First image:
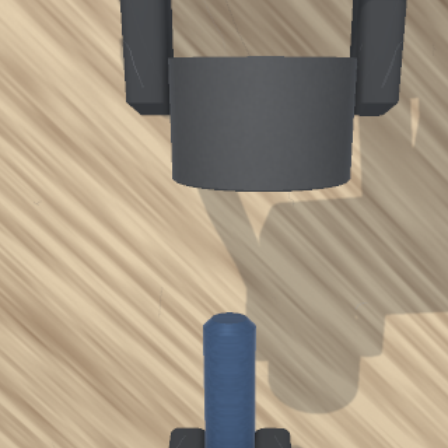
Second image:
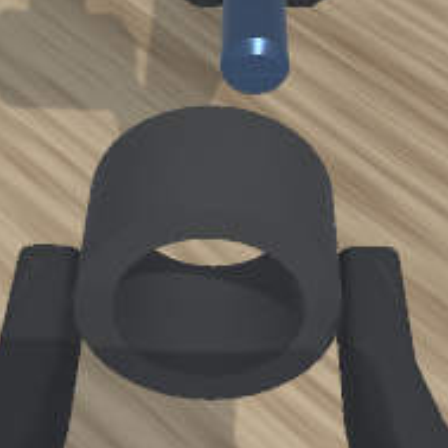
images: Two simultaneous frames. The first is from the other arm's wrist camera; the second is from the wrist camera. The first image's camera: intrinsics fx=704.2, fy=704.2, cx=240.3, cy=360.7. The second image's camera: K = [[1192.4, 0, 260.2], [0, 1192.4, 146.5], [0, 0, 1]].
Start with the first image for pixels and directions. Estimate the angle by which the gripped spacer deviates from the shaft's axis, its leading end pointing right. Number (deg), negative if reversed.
0
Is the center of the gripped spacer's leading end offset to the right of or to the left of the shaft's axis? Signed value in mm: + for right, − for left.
5
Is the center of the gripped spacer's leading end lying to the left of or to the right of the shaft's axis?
Right
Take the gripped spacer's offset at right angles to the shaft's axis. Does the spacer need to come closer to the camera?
Yes.
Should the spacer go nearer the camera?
Yes
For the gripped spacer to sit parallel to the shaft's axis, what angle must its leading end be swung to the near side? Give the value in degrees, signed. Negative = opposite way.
0
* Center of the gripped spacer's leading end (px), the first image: [261, 178]
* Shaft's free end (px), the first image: [229, 317]
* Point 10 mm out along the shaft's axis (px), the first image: [228, 261]
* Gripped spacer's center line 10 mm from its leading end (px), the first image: [261, 114]
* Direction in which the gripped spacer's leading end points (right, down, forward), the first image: [0.00, 0.93, 0.38]
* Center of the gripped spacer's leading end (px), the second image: [212, 202]
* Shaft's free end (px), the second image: [254, 73]
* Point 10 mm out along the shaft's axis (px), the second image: [255, 117]
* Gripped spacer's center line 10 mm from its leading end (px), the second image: [210, 259]
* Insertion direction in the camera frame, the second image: [-0.01, -0.61, 0.79]
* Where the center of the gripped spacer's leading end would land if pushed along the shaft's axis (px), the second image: [215, 91]
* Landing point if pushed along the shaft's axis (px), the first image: [259, 312]
